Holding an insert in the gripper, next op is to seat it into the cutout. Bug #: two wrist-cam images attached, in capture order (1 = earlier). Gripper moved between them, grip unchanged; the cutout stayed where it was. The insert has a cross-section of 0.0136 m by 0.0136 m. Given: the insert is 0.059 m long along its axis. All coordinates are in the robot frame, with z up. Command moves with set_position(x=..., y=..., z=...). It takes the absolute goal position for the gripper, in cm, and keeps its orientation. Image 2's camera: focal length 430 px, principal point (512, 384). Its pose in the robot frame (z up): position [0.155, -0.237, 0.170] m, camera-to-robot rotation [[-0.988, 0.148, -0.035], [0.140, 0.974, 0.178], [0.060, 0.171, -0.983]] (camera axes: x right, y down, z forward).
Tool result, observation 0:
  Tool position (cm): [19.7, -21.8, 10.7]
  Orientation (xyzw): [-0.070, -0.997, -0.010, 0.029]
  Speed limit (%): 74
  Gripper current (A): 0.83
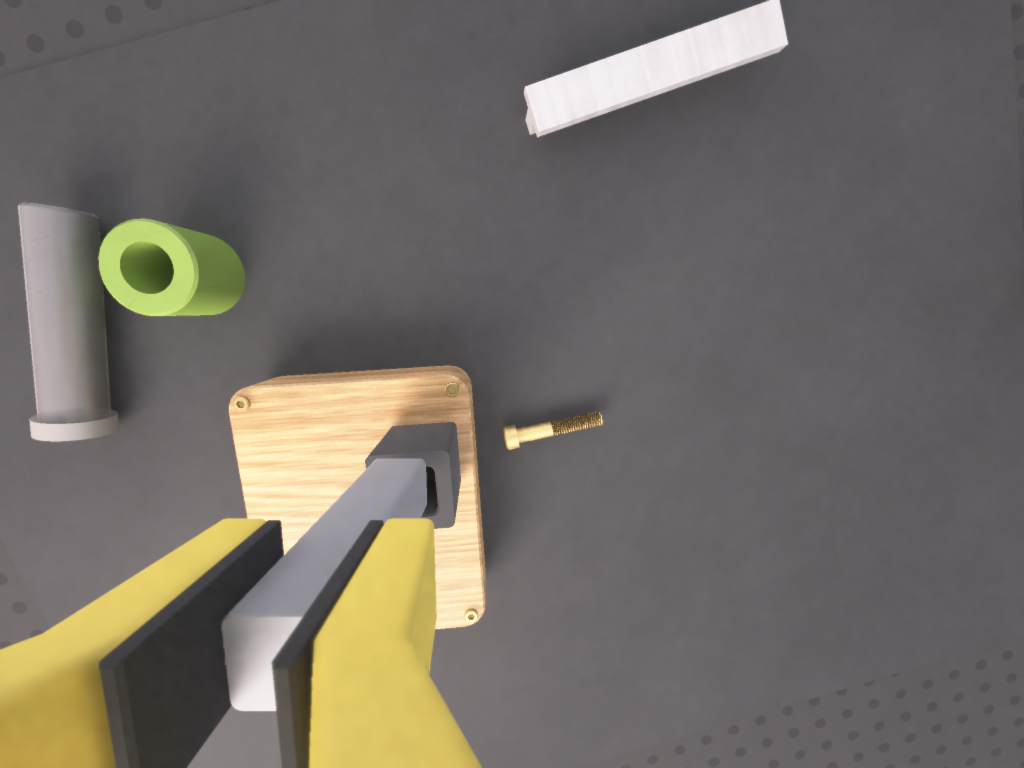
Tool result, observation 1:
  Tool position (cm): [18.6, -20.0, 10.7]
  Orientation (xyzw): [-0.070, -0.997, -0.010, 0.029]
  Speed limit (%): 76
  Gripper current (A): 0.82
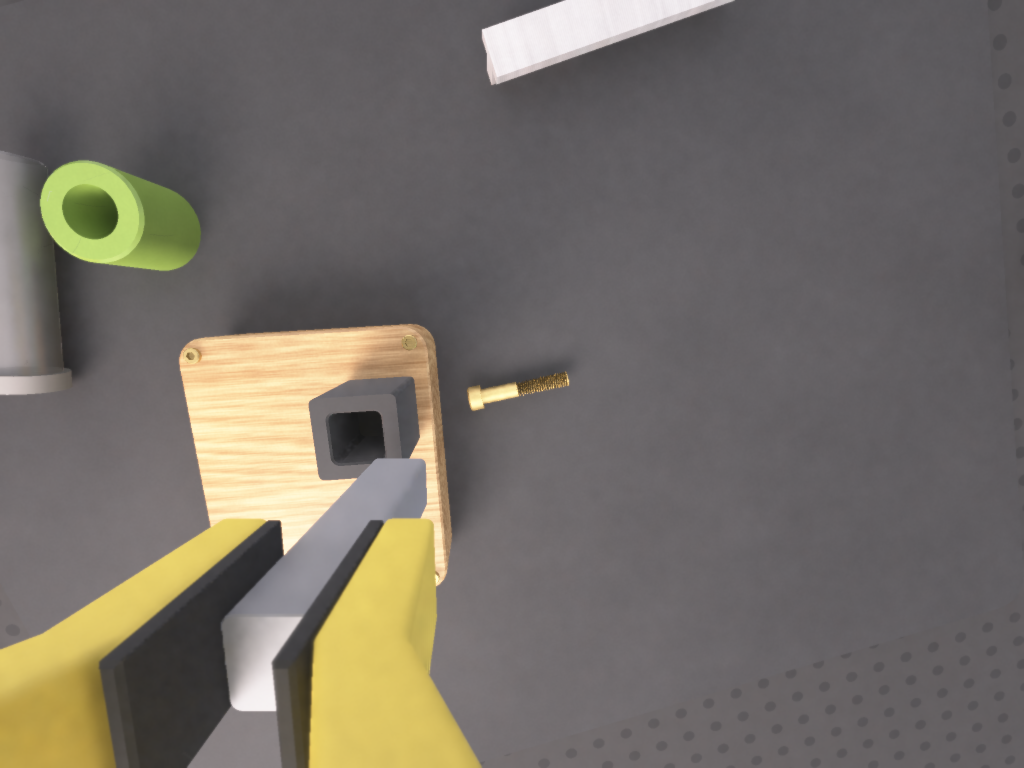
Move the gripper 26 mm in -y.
set_position(x=18.6, y=-22.6, z=10.7)
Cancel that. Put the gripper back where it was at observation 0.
set_position(x=19.7, y=-21.8, z=10.7)
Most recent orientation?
[-0.070, -0.997, -0.010, 0.029]
